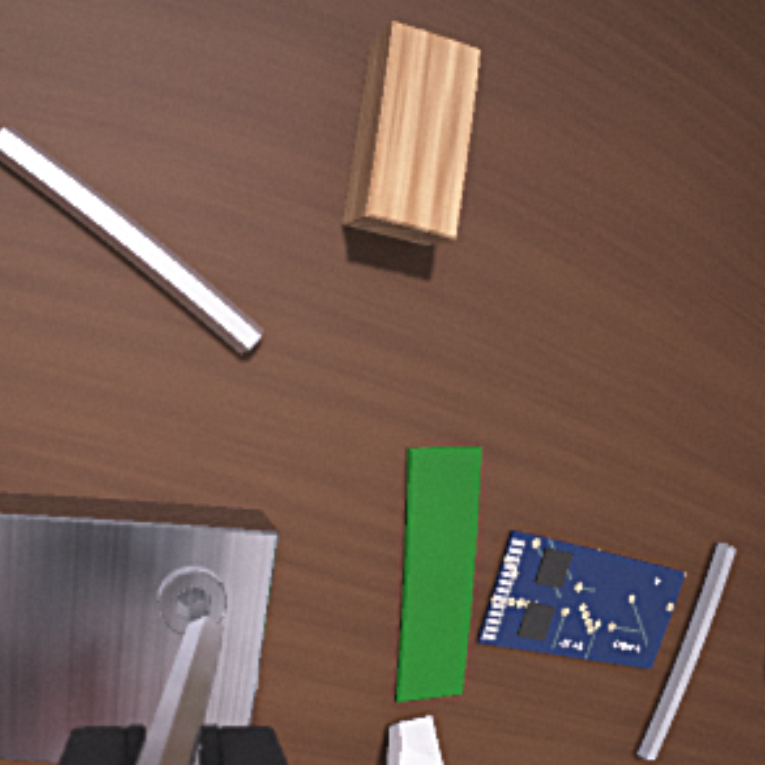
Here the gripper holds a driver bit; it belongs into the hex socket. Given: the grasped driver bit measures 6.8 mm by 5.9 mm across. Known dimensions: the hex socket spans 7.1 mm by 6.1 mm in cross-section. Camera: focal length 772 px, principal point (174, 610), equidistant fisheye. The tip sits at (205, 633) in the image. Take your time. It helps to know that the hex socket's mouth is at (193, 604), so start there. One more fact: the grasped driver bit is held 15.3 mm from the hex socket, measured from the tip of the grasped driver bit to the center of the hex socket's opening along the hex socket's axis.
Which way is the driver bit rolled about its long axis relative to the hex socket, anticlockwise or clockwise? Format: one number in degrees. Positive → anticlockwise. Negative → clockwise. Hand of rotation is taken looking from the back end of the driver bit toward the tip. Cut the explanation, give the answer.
6
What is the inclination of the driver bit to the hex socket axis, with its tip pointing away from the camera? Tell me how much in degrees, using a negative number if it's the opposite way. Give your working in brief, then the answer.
Tip at (205, 633)
30 mm back along its center line: (182, 711)
If it were straight, that would be at (232, 718)
The difference has a component of 18.9 px nearer to the camera
At about 6.36 px/mm, that's 18.9 / 6.36 = 3.0 mm
Its back end leans asin(3.0 / 30) = 6° that way, so its tip points further from the camera
So: 6
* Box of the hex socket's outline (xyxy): [176, 588, 209, 620]
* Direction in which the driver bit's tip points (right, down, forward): [0.14, -0.32, 0.94]
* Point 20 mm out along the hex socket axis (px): (206, 647)
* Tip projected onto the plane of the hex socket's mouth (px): (195, 602)
